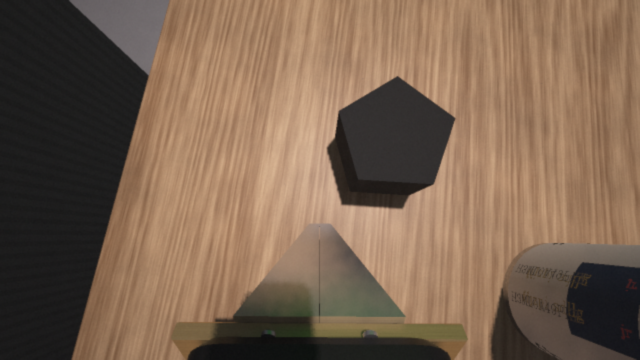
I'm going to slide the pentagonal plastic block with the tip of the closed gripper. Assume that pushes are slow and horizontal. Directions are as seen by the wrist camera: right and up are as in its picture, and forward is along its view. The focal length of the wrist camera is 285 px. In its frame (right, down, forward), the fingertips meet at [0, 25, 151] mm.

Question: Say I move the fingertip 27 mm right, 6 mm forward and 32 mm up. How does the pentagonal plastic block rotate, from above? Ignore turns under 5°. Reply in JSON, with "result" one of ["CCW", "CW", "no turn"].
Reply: {"result": "no turn"}

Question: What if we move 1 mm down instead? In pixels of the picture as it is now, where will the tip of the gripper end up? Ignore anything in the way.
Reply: [319, 227]

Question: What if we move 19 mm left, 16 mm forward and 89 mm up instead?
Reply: [287, 69]
